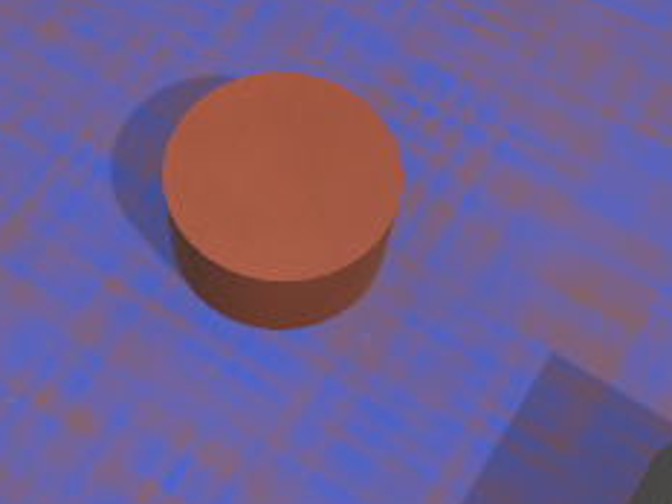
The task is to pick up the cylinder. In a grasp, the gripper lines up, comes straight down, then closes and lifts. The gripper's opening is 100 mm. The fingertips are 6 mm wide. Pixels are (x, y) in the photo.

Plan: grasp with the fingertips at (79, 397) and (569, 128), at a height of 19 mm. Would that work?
No.
